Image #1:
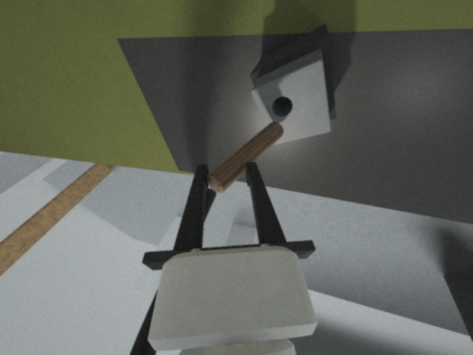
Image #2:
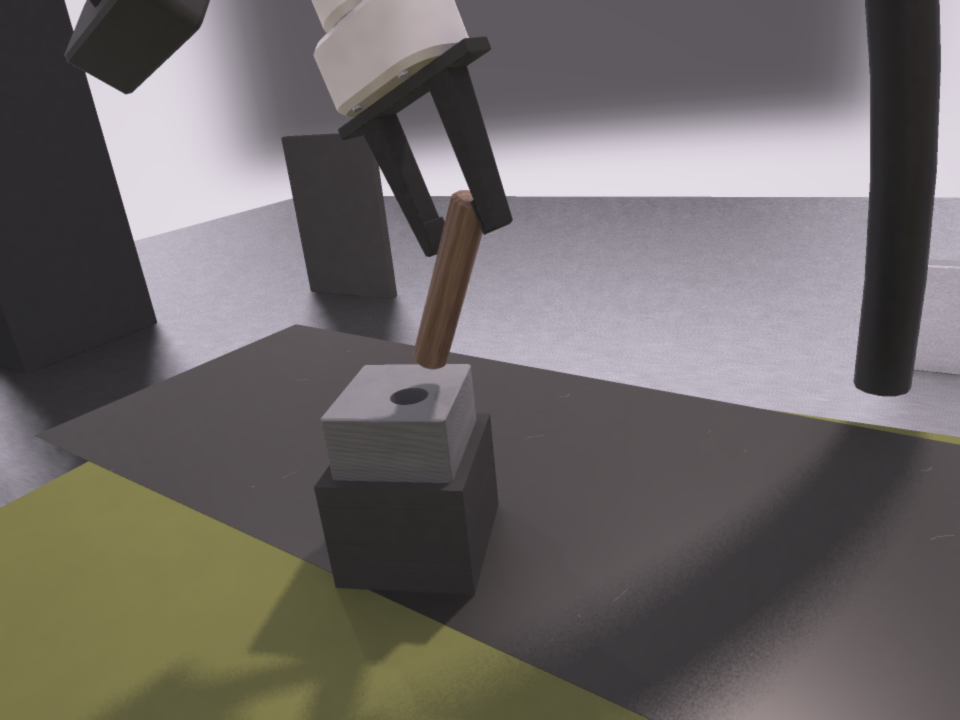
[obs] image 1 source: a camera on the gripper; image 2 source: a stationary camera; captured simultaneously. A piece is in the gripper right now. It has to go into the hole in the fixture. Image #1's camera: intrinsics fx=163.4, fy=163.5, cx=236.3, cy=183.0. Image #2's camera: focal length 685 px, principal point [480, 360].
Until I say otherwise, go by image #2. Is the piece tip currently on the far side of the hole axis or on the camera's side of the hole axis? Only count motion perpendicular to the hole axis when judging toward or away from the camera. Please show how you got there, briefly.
Image #2: leading end at [429, 360], hole at [409, 396]
Image #1: leading end at [276, 129], hole at [282, 107]
Let g be the gap along the axis, d the offset away from image #2's camera, and s the offset to the right in image #2
s ≈ 13.1 mm
In image #2 it looks 17.2 mm out along the axis: 0.91 g + 0.42 d - 0.01 s = 17.2
In image #1 it looks -0.1 mm across the axis (right is positive): 0.74 d - 0.67 s = -0.1
Solving: g = 13.6 mm, d = 11.7 mm
Answer: Far side

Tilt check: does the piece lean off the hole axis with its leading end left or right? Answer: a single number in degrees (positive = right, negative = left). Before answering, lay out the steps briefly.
Leading end at [429, 360]
50 mm back along its center line: [449, 282]
If it were straight, that would be at [417, 271]
The difference has a component of 29.5 px right
At about 1.98 px/mm, that's 29.5 / 1.98 = 14.9 mm
Its rear end leans asin(14.9 / 50) = 17° that way, so its leading end points left
Answer: -17

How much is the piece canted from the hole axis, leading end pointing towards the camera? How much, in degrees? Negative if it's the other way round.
-16
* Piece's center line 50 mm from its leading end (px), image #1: [248, 154]
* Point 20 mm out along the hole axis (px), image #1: [279, 116]
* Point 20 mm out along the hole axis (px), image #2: [404, 361]
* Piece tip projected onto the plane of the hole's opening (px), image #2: [432, 383]
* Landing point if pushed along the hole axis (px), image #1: [278, 122]

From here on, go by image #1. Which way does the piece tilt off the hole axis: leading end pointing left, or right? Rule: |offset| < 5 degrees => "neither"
Right

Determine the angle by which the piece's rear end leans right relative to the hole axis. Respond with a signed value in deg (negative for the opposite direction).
-23
